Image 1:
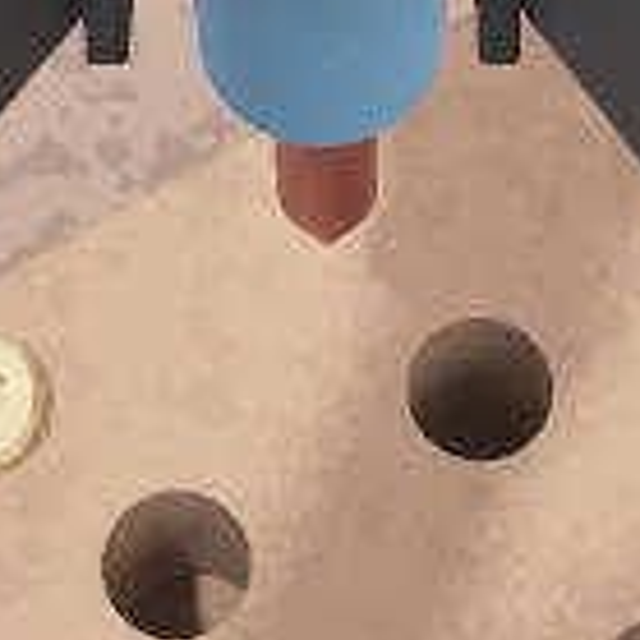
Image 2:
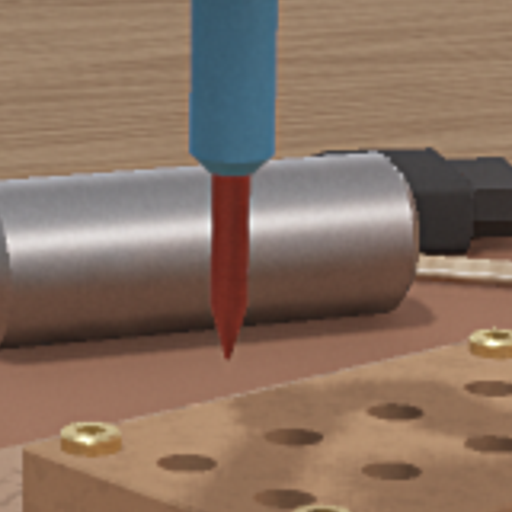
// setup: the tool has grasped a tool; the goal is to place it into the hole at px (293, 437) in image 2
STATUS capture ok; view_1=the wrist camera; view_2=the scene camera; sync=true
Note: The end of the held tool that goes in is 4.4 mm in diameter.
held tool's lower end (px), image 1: (329, 238)
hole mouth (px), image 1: (480, 389)
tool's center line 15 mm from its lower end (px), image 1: (324, 114)
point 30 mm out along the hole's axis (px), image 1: (501, 156)
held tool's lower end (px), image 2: (227, 358)
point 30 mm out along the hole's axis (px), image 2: (300, 179)
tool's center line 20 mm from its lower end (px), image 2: (231, 186)
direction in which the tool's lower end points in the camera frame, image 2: [-0.03, 0.93, 0.36]
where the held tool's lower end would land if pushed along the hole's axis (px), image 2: (226, 428)
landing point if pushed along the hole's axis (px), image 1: (331, 297)
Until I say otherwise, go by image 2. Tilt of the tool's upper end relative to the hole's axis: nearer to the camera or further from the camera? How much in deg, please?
0 degrees
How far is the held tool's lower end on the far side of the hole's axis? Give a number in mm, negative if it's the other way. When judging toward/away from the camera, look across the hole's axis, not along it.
2.8
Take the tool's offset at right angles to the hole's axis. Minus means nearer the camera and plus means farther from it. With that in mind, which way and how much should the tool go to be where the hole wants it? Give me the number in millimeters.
-2.8 mm
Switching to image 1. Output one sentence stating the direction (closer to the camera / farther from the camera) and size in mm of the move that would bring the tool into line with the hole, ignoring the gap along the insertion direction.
Move it 4.2 mm closer to the camera.
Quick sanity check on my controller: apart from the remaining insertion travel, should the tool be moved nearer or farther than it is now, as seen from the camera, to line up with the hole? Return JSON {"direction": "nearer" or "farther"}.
{"direction": "nearer"}
